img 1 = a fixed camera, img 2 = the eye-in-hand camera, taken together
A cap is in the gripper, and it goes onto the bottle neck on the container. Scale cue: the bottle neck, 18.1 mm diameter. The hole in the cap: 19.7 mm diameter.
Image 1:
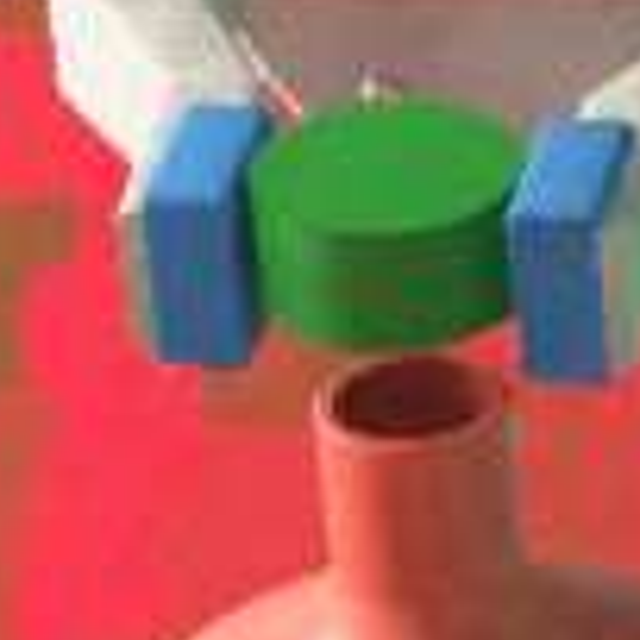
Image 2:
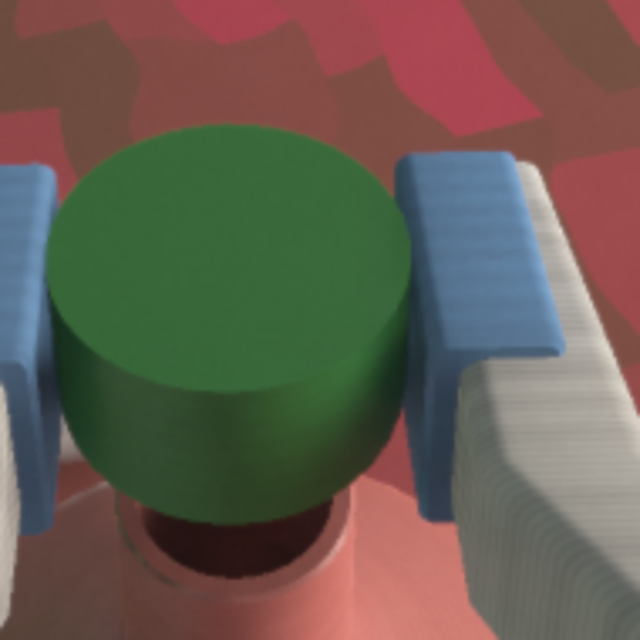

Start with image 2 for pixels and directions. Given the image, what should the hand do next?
It's lined up and straight, so slide it straight on.
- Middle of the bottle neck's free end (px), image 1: (413, 398)
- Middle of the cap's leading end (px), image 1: (400, 287)
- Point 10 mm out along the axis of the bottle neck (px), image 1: (403, 303)
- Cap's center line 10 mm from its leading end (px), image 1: (390, 189)
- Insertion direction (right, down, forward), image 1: [0.00, 0.82, 0.57]
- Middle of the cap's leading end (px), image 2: (231, 373)
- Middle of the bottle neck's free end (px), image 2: (234, 487)
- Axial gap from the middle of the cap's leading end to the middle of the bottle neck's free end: 0.0118 m
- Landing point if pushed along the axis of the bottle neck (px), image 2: (234, 482)
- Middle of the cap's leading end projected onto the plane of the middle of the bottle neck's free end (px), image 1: (413, 400)

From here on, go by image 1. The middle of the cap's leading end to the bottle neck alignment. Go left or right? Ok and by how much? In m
Right, 0.0001 m
